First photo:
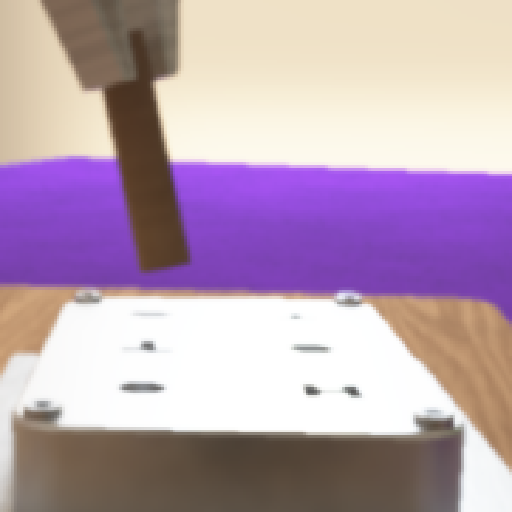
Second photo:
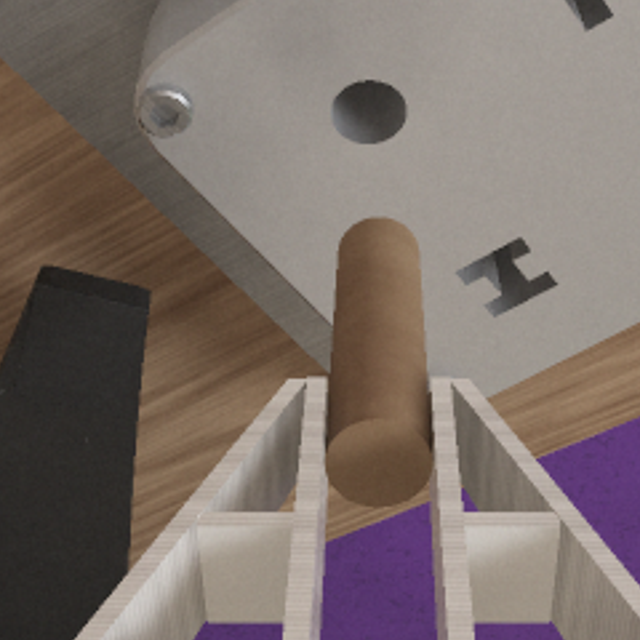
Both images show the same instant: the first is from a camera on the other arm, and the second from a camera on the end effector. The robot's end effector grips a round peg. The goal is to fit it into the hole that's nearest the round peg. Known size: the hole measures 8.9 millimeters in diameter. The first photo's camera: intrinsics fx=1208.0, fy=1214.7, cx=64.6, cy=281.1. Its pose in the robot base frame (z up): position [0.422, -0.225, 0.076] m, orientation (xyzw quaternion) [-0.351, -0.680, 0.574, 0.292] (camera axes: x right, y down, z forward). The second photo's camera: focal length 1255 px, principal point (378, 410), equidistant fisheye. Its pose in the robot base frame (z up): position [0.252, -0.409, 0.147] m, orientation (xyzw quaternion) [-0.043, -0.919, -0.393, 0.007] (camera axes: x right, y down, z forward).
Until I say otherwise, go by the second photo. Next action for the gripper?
Swing the round peg's back end 13° away from the viewer, pivoting on its tip. Shift the round peg 4.4 mm toward the viewer. Then push it straight in.
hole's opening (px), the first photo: (142, 387)
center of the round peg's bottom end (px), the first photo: (165, 267)
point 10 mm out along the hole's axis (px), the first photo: (143, 329)
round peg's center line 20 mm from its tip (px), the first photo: (140, 147)
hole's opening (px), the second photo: (368, 112)
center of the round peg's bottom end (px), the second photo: (378, 254)
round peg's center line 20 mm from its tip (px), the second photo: (378, 349)
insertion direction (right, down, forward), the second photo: [-0.05, -0.72, 0.69]
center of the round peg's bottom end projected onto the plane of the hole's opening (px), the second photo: (370, 144)
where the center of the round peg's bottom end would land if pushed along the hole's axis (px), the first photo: (164, 391)
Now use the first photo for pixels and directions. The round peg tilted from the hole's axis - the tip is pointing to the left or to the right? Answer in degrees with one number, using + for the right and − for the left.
12
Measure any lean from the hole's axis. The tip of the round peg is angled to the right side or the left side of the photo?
It is angled to the right side.
